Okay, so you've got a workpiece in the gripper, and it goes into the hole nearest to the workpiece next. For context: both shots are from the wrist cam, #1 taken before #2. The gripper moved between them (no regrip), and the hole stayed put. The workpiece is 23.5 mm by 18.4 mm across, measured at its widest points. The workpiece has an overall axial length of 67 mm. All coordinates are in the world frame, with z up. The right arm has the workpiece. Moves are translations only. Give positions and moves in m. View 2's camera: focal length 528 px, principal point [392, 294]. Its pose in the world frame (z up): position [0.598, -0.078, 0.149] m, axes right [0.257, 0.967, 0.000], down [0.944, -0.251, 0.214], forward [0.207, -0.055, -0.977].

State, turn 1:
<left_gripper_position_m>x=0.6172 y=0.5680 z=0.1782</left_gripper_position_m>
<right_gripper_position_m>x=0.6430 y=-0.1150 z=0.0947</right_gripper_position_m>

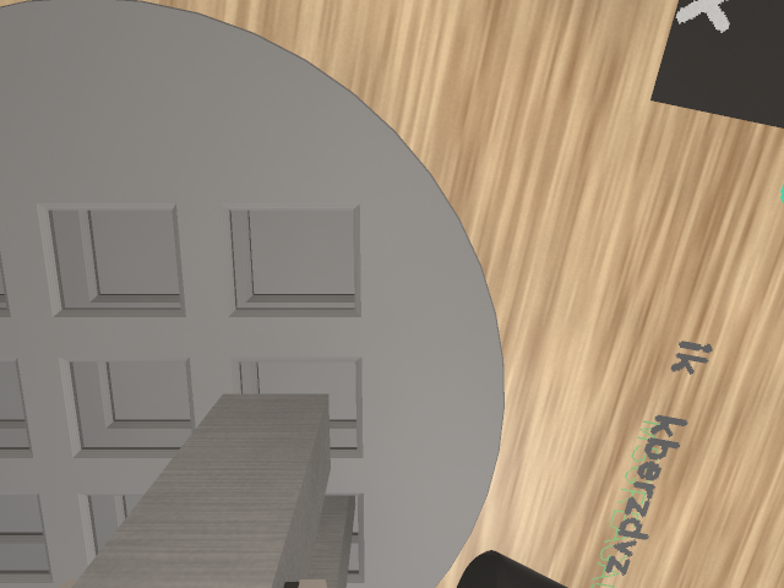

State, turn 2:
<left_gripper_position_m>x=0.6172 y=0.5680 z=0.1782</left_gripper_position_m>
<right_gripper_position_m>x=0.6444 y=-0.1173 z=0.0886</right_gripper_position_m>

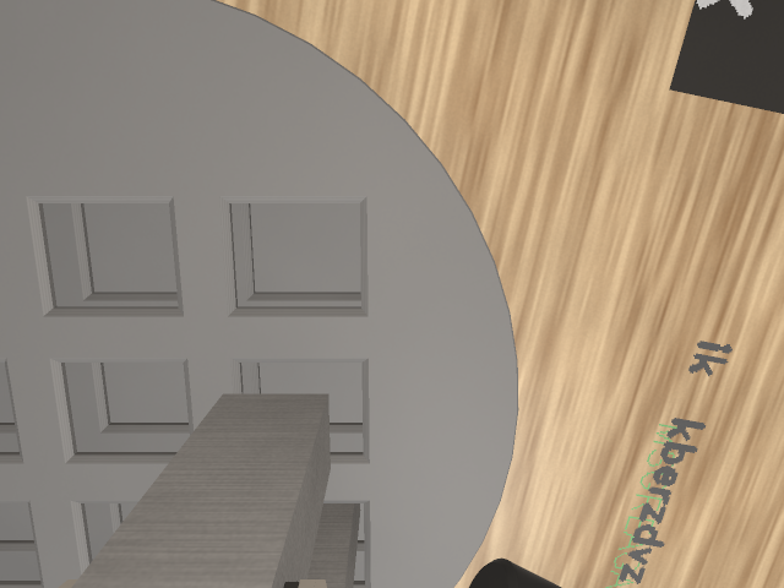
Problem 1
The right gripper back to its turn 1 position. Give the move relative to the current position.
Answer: x=-0.0014 y=0.0023 z=0.0061
